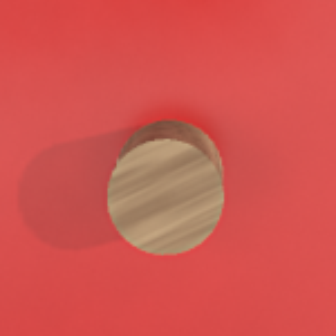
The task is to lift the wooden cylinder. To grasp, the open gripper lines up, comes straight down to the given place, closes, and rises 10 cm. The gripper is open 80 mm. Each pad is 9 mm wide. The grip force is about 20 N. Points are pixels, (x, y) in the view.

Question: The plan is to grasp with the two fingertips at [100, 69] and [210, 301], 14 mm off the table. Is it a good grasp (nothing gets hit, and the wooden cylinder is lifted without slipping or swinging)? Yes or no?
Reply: Yes
